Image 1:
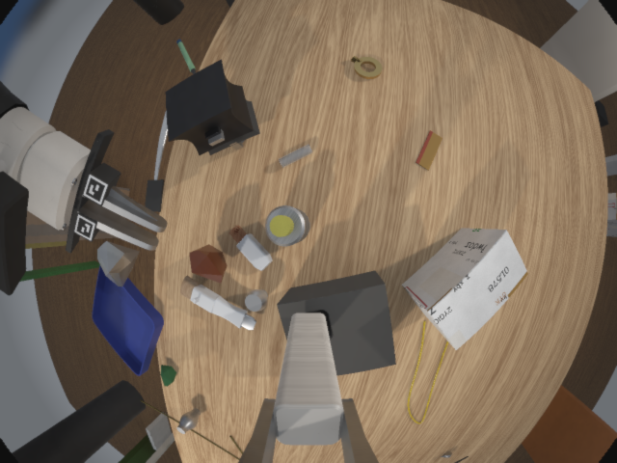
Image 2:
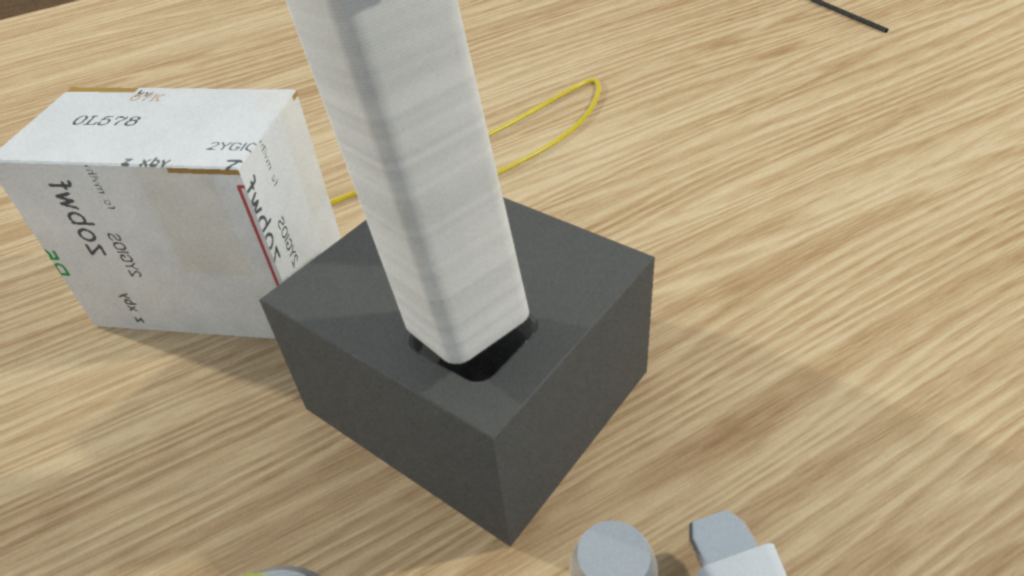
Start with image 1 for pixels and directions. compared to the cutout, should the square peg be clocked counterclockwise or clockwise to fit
counterclockwise
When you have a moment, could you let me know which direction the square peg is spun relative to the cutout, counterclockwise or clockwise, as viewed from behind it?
Clockwise
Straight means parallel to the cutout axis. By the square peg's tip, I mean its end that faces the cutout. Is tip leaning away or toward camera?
away
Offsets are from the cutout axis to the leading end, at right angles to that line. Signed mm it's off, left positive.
3.8 mm
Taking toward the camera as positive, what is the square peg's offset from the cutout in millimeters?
2.1 mm
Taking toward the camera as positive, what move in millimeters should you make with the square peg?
-2.1 mm
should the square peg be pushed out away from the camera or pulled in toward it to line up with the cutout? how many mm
pushed out away from the camera, 2.1 mm
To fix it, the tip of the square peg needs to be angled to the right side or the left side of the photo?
It needs to be angled to the right side.
